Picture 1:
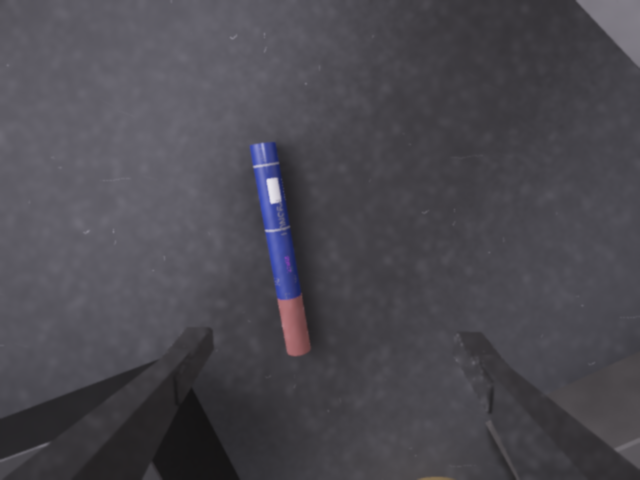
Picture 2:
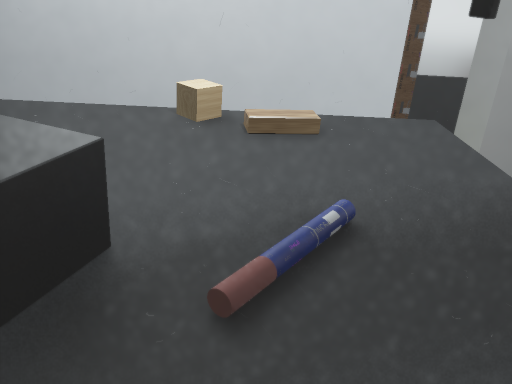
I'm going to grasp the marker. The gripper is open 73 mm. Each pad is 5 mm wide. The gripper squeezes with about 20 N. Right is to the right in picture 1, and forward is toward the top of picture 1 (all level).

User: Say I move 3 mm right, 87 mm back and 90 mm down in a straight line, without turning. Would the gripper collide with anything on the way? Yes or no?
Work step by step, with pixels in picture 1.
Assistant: Path of the gripper's tip: [332, 341] to [336, 408]
Height above the table: 150 mm to 60 mm
Nothing is in the way.
Answer: No
